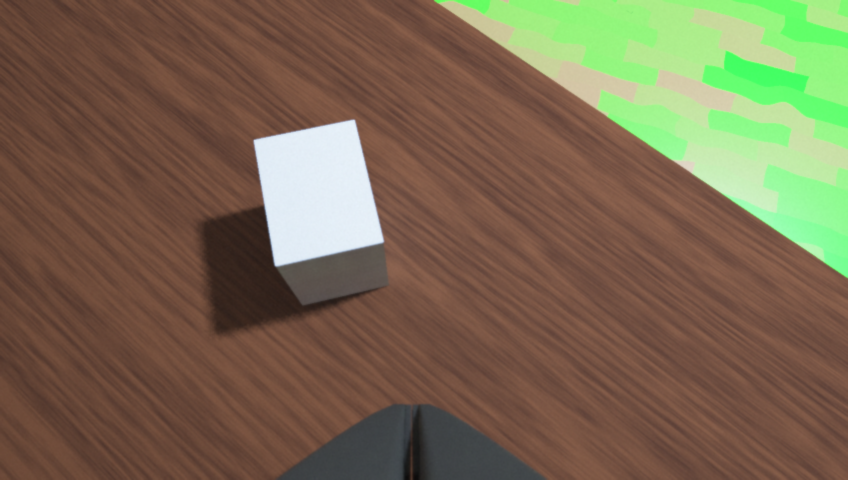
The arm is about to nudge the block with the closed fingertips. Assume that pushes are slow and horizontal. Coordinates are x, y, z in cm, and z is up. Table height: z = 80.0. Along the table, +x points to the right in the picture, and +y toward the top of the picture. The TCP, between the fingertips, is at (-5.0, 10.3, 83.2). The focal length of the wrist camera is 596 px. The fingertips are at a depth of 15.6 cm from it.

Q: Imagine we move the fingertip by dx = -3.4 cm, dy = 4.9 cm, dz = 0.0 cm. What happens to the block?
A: It slides, and turns clockwise by about 25° (seen from above).

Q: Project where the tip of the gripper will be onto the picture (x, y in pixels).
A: (293, 236)

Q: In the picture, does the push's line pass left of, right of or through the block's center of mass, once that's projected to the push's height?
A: Left of it

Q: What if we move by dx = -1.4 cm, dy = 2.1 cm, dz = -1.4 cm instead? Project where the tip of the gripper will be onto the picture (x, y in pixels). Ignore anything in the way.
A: (366, 343)

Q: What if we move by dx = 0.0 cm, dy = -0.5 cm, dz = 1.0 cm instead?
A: (411, 431)

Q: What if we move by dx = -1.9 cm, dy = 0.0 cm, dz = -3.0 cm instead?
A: (348, 421)

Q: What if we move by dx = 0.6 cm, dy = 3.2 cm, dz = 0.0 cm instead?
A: (434, 294)
